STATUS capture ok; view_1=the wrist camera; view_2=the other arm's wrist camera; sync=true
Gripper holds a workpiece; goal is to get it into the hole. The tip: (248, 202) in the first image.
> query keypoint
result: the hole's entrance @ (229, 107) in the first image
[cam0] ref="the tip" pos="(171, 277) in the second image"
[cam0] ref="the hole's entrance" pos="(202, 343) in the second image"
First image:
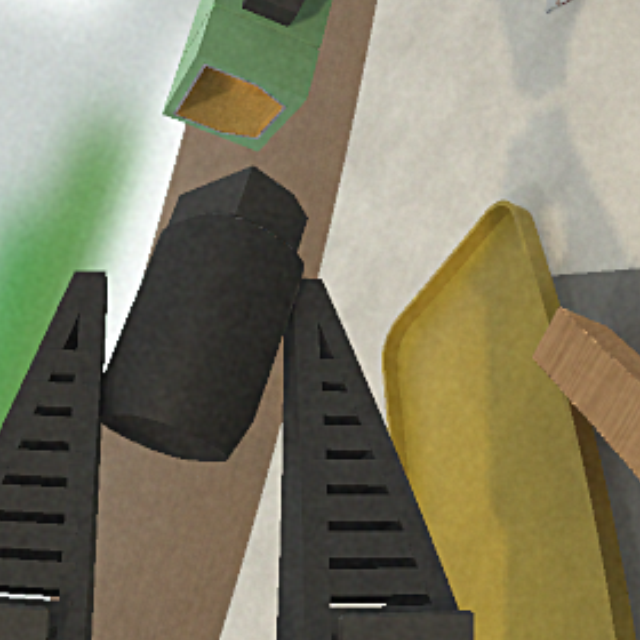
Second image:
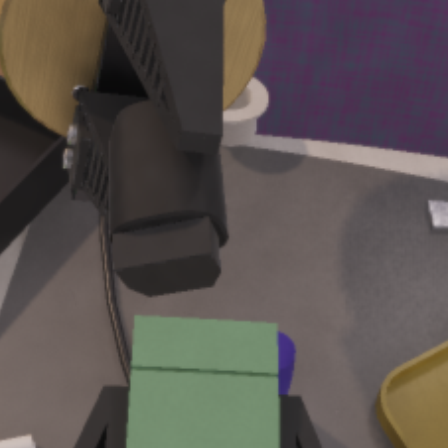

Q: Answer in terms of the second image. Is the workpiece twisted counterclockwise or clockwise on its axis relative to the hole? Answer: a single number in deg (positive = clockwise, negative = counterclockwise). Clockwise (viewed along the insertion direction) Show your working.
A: Across its tip, its midline runs from (125, 286) to (220, 269)
Matched to the hole, that would run from (122, 279) to (221, 277)
So it's rolled about 18° clockwise
So: 18

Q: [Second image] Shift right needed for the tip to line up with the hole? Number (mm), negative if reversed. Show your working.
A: Tip at (171, 277), hole at (202, 343)
Gap along the axis ≈ 17.1 mm
Pushed straight in, it lands at (168, 357)
Its miss has a component of 33.2 px left
Scale that way ≈ 5.54 px/mm
Offset = 33.2 / 5.54 = 6.0 mm
So: 6.0

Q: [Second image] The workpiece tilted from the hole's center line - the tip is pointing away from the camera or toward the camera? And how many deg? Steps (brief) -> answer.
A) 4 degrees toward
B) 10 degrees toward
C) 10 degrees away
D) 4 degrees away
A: Tip at (171, 277)
30 mm back along its center line: (164, 153)
If it were straight, that would be at (175, 159)
The difference has a component of 6.8 px toward the camera
At about 3.03 px/mm, that's 6.8 / 3.03 = 2.2 mm
Its rear end leans asin(2.2 / 30) = 4° that way, so its tip points away from the camera
So: D

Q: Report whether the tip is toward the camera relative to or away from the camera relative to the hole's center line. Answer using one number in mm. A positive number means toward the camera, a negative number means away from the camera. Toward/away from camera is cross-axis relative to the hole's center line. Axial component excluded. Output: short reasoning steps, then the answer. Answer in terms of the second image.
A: The second image: tip at (171, 277), hole at (202, 343)
The first image: tip at (248, 202), hole at (229, 107)
Let g be the gap along the axis, d the offset away from the second image's camera, and s the offset to the right in the second image
s ≈ -6.0 mm
In the second image it looks 12.6 mm out along the axis: 0.89 g - 0.45 d - 0.01 s = 12.6
In the first image it looks 7.0 mm across the axis (right is positive): 0.98 d - 0.2 s = 7.0
Solving: g = 17.1 mm, d = 5.9 mm
So: -5.9

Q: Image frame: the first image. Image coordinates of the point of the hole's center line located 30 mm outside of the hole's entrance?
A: (177, 275)

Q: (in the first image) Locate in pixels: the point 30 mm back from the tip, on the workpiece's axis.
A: (182, 382)

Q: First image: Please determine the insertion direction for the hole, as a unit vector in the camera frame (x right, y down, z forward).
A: [0.31, -0.92, 0.23]

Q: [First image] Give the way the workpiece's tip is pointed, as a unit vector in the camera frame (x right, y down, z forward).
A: [0.37, -0.88, 0.32]

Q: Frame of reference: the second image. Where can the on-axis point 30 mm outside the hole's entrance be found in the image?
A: (204, 207)

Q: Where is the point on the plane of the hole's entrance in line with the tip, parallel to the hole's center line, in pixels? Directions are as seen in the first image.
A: (275, 107)

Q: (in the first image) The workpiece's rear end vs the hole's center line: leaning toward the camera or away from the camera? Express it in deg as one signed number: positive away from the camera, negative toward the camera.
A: -5

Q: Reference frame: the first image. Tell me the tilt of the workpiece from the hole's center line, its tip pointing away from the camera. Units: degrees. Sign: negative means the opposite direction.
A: 5
